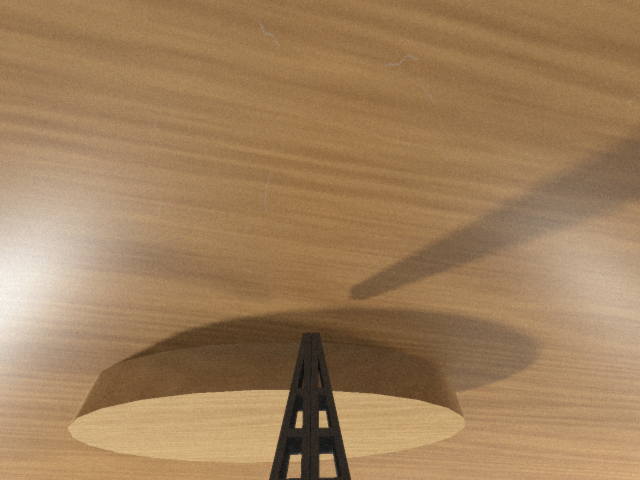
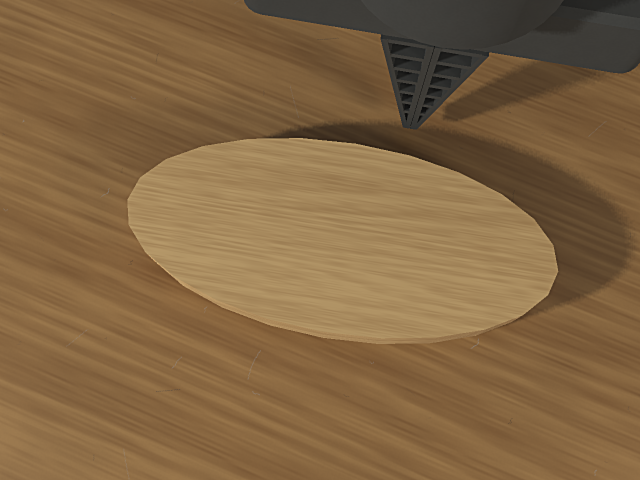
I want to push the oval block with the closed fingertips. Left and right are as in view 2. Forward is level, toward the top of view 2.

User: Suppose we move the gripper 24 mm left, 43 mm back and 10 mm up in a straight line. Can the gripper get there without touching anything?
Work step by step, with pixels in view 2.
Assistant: Path of the gripper's tip: (410, 121) to (362, 200)
Height above the table: 12 mm to 21 mm
After 18 mm, a finger hits the oval block at (386, 150).
Answer: No.
